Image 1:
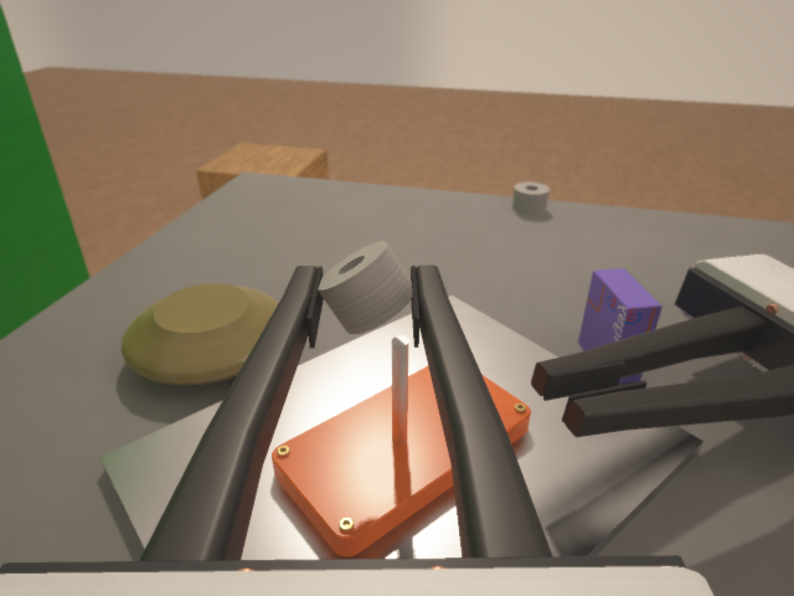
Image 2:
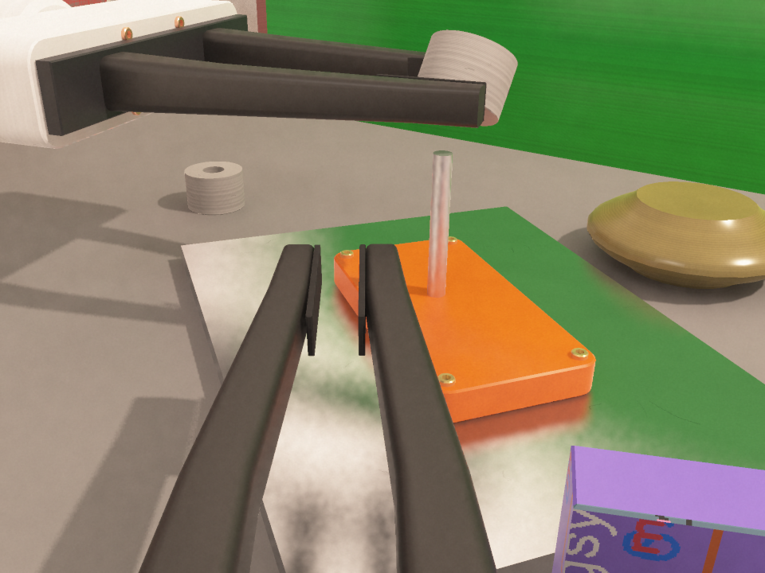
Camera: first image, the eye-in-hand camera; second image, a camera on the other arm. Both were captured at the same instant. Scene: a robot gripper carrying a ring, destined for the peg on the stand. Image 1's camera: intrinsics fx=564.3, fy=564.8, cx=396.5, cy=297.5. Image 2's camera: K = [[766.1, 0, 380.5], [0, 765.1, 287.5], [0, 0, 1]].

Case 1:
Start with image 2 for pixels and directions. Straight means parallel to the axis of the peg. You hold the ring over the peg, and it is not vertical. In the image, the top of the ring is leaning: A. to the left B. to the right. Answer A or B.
B

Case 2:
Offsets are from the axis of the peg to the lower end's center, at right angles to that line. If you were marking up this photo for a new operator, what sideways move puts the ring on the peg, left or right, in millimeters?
Left, 3 mm

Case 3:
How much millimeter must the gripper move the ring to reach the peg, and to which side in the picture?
3 mm to the left

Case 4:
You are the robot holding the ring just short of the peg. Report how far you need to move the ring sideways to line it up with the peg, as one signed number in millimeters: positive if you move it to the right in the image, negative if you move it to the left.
-3 mm

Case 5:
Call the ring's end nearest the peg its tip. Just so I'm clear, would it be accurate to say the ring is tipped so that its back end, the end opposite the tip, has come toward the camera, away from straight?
No

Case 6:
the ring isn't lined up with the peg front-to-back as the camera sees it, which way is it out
back, away from the camera

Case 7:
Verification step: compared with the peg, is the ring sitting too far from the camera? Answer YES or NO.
YES

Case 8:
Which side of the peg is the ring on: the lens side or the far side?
the far side
